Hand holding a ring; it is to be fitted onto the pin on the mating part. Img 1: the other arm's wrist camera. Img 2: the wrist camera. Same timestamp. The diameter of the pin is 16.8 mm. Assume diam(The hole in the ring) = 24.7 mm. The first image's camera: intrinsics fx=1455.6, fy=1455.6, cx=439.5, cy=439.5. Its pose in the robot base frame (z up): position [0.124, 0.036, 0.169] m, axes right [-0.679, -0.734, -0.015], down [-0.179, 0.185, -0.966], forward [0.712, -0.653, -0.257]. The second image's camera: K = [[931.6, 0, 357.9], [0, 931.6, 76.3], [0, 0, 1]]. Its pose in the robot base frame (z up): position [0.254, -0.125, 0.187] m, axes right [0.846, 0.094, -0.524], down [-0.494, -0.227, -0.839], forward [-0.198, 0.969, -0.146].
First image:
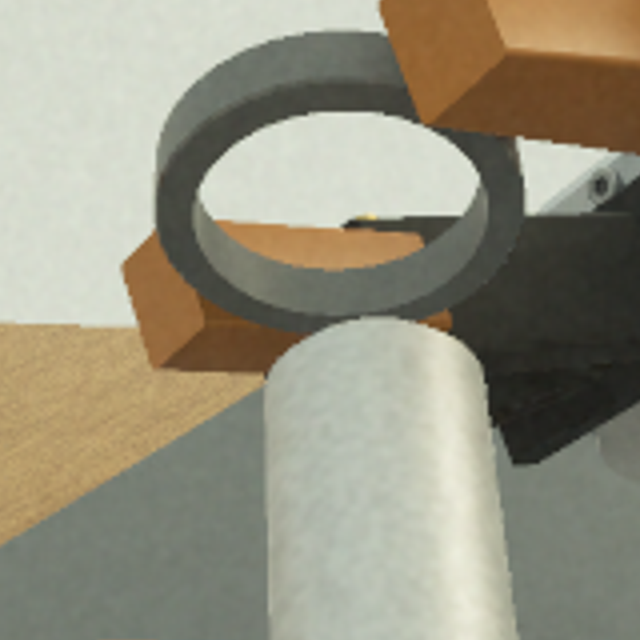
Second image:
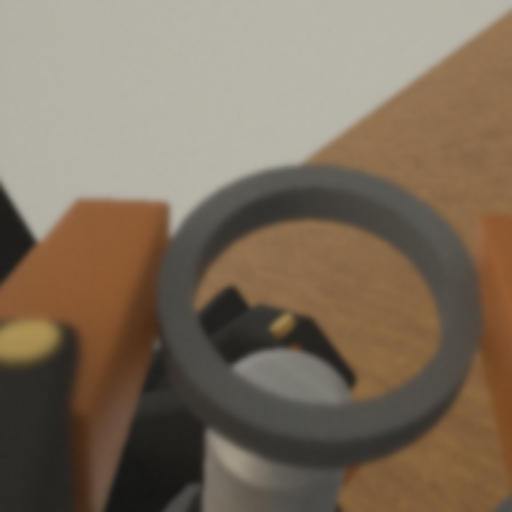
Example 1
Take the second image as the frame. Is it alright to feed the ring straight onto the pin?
Yes. It's lined up and straight, so guide it straight on.
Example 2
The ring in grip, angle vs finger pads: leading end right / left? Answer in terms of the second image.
left
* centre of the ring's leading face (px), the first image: [342, 221]
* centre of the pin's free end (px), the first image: [373, 370]
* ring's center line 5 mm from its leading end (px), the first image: [339, 178]
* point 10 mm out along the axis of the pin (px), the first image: [366, 272]
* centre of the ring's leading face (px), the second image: [317, 317]
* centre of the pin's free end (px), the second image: [284, 406]
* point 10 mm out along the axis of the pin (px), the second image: [291, 357]
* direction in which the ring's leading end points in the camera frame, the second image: [-0.13, 0.74, 0.66]
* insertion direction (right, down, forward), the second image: [-0.13, 0.74, 0.66]
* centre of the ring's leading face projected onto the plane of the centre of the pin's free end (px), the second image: [302, 403]
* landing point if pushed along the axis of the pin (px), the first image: [352, 381]
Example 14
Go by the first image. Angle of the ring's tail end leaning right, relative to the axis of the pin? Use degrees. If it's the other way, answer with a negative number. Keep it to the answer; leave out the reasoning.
0
